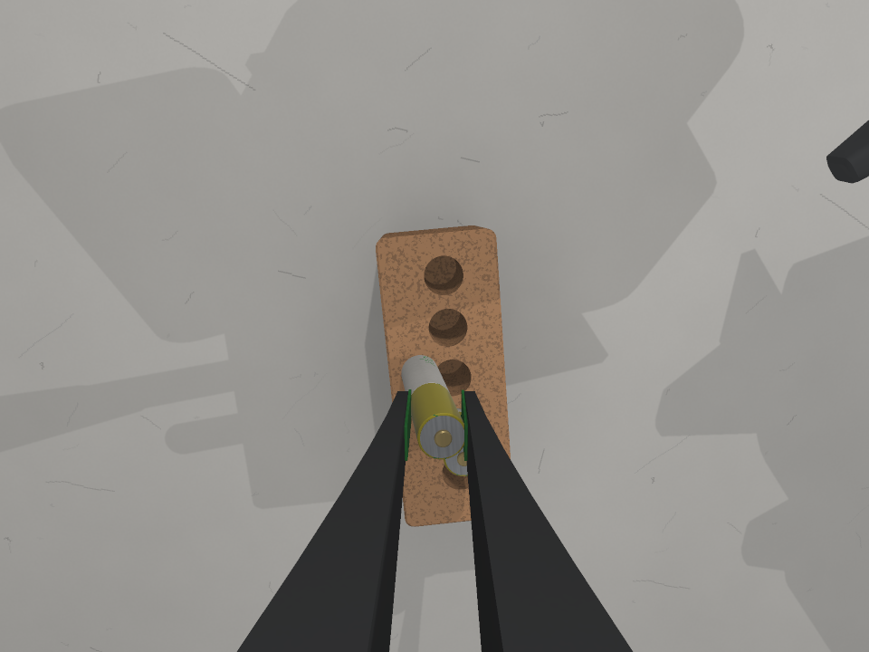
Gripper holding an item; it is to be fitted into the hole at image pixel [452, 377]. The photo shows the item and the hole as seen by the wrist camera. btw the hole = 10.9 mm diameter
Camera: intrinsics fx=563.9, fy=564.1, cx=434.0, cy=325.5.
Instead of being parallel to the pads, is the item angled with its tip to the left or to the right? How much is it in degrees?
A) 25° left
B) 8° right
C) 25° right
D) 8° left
D
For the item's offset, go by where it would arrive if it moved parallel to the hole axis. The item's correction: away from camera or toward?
Away from the camera.
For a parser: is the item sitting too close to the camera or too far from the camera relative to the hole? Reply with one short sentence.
It is too close to the camera.
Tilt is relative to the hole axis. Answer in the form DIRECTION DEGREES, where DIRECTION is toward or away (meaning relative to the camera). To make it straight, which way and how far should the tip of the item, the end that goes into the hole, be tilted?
away 2
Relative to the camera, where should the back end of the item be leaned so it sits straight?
Toward the camera
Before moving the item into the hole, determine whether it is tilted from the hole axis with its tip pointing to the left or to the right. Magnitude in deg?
left, 4°
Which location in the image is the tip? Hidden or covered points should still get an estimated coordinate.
(419, 372)
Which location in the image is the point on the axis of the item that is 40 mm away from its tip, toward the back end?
(439, 429)
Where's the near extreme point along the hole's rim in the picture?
(449, 359)
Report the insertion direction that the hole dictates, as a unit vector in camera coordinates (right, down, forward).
[-0.05, -0.20, 0.98]
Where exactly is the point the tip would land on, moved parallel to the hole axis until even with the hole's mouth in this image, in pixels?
(419, 371)
